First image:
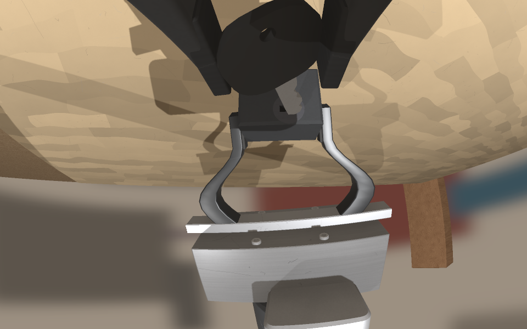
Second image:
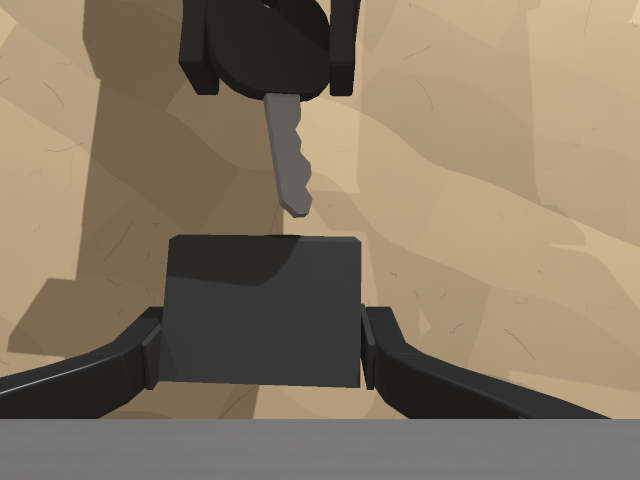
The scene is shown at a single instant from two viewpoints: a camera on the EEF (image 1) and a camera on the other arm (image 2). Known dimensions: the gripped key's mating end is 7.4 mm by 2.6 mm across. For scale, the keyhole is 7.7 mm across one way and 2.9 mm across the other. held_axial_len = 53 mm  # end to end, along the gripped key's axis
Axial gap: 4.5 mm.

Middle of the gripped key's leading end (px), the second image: [301, 215]
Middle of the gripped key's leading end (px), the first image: [296, 110]
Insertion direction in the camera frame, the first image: [0.08, 0.16, 0.98]
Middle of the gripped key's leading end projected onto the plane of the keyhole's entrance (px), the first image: [295, 114]
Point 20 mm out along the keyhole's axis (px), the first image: [289, 85]

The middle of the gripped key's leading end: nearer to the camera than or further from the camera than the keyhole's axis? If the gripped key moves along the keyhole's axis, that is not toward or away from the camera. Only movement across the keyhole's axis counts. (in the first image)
Nearer

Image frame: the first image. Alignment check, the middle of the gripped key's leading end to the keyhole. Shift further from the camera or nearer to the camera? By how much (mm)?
Further, 2 mm
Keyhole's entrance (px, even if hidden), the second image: [288, 240]

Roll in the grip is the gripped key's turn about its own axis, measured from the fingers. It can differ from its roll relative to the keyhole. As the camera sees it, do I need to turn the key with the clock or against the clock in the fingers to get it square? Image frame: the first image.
with

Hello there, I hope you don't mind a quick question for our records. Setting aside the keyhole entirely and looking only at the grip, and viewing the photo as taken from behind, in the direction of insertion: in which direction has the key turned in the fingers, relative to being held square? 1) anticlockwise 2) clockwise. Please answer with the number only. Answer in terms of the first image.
1
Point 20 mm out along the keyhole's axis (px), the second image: [291, 146]

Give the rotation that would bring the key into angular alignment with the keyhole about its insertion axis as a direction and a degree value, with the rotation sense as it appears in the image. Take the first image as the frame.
clockwise 25.6 deg
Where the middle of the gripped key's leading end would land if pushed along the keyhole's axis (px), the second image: [300, 238]
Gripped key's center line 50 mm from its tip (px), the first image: [261, 22]

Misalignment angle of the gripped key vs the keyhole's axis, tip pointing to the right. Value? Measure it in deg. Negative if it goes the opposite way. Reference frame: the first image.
10.9

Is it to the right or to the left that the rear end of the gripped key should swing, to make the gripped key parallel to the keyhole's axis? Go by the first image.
Right
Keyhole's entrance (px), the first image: [288, 108]

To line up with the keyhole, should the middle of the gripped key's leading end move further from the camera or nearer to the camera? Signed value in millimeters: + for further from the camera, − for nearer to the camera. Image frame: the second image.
3

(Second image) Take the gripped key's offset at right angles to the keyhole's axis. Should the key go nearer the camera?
No
